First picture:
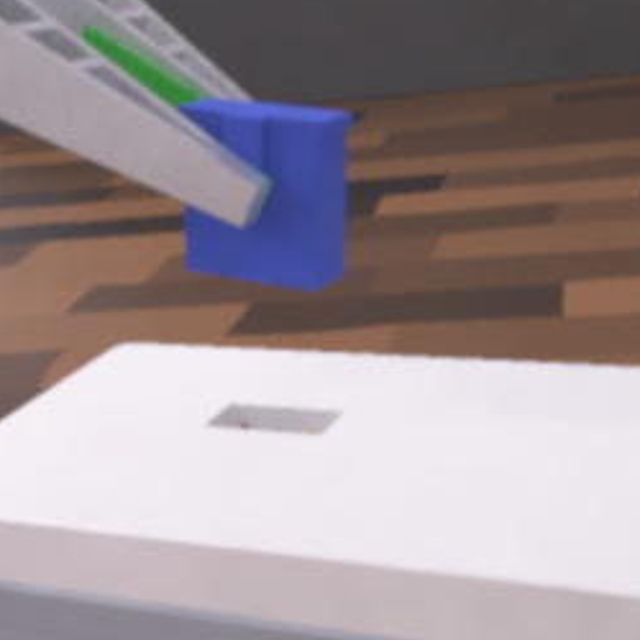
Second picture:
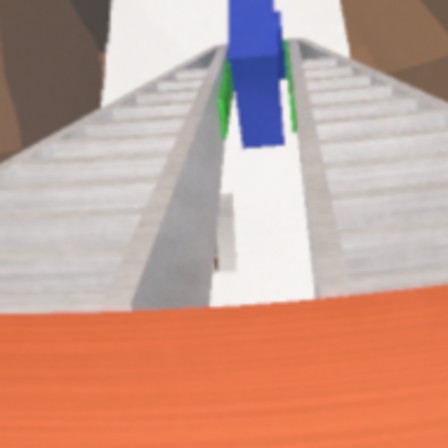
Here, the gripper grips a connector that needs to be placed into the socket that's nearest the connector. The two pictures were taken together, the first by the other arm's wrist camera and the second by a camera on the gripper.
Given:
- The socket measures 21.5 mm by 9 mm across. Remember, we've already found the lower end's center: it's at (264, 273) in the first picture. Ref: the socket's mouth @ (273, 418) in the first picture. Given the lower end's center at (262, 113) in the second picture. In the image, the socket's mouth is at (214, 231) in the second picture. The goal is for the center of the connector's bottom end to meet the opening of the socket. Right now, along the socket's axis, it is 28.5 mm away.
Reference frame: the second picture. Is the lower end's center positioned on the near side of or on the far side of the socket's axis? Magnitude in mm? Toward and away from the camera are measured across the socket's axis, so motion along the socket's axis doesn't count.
far side, 10 mm
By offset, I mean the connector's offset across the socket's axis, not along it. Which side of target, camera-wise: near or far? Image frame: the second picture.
Far.
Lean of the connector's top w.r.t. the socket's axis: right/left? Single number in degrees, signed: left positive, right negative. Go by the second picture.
+4.8
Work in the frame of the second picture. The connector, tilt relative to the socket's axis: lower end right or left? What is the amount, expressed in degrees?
right, 4.8°
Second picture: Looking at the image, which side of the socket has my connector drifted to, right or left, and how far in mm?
Right, 11 mm
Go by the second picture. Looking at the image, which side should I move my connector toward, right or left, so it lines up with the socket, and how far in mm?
Left, 11 mm
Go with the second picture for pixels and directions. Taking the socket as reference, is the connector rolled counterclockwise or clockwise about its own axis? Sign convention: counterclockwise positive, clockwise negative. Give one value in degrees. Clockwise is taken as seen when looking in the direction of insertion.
-1.3
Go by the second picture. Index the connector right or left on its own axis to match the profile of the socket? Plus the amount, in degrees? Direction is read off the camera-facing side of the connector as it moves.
right, 1.3°
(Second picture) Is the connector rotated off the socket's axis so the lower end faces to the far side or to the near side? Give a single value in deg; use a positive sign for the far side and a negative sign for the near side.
-7.2
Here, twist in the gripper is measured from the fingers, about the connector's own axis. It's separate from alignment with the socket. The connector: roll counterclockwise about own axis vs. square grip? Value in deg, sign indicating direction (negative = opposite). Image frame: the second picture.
0.0
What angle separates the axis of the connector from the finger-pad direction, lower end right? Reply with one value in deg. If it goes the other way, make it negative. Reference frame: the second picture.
0.0
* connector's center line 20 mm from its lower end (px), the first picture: (264, 134)
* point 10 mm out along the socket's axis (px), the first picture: (264, 361)
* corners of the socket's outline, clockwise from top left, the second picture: (193, 193), (233, 192), (237, 272), (195, 273)
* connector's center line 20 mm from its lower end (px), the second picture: (253, 35)
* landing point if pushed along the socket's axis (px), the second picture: (261, 195)
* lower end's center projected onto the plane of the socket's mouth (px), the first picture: (293, 453)
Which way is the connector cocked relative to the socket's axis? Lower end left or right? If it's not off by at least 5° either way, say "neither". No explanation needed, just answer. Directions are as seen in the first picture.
left
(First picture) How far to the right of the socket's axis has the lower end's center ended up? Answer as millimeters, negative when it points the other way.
+2
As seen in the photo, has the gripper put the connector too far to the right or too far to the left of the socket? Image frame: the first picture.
It has put it too far to the right.
